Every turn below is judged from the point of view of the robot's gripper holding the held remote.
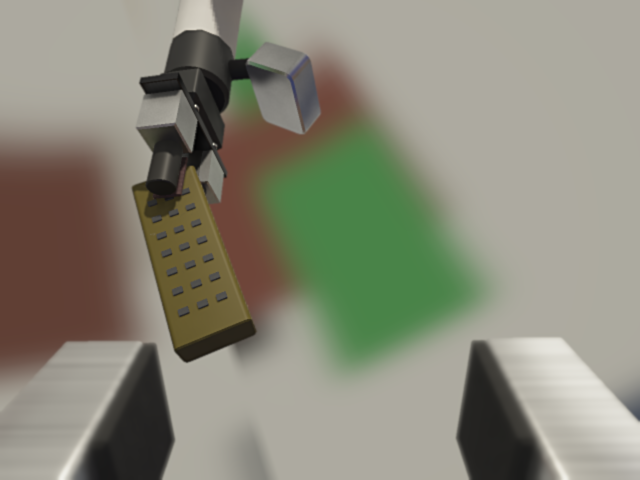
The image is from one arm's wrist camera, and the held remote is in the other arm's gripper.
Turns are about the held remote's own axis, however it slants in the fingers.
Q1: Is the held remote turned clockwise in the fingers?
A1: no
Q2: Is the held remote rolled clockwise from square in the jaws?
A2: no
